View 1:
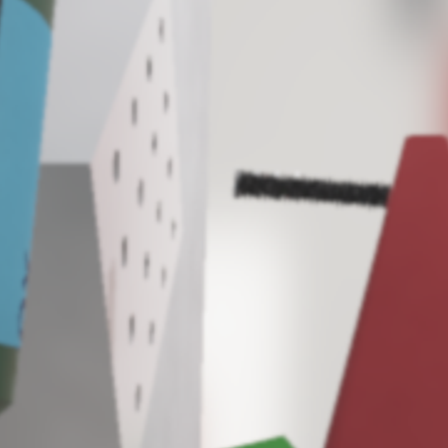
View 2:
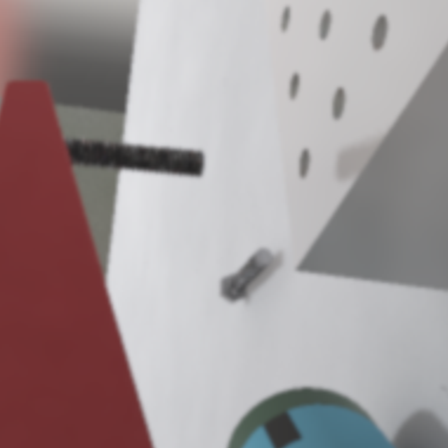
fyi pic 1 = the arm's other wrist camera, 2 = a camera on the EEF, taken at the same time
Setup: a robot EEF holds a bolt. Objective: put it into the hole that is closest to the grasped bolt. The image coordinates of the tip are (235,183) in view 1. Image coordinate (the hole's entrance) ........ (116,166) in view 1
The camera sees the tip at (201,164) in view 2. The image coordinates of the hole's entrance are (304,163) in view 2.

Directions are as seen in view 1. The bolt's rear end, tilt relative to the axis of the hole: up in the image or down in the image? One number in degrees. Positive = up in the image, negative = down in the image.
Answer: -4

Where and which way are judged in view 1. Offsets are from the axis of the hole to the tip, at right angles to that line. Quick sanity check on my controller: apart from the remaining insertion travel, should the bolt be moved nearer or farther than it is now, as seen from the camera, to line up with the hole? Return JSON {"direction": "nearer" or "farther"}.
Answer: {"direction": "farther"}

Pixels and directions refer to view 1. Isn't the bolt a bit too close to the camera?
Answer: Yes

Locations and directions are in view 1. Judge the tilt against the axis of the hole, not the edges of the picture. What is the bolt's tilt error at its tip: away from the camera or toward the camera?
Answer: The tip is off by 2° away from the camera.
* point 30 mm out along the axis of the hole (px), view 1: (359,170)
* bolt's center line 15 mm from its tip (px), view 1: (356,194)
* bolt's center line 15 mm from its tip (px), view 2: (92,153)
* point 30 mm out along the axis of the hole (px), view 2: (88,134)
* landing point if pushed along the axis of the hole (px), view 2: (307,178)
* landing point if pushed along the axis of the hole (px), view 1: (112,181)
